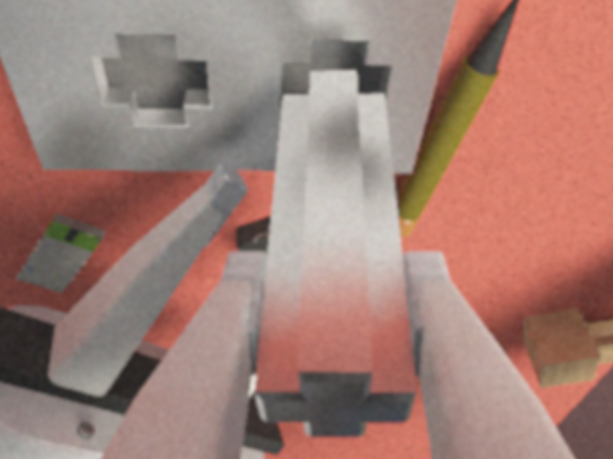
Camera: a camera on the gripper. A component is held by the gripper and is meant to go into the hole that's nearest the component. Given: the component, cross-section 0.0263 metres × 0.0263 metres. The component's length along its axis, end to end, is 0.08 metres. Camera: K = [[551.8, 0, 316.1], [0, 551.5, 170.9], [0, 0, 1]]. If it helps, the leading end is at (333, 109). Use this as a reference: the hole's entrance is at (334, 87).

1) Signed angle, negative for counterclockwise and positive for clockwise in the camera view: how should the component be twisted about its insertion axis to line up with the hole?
6°

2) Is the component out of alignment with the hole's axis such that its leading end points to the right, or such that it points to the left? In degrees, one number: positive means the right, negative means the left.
5

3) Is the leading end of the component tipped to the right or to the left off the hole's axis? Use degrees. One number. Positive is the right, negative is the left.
5

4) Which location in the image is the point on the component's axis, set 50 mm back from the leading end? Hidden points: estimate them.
(334, 263)

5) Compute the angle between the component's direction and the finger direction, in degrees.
18°

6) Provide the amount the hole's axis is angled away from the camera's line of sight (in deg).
36°

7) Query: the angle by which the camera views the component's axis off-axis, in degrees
39°

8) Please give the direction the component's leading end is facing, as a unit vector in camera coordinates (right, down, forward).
[0.02, -0.72, 0.70]

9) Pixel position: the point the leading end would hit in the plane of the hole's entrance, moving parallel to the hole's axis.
(330, 86)

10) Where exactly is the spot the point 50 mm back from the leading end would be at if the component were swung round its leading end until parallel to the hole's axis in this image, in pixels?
(354, 260)

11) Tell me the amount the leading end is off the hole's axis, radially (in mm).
1.2 mm
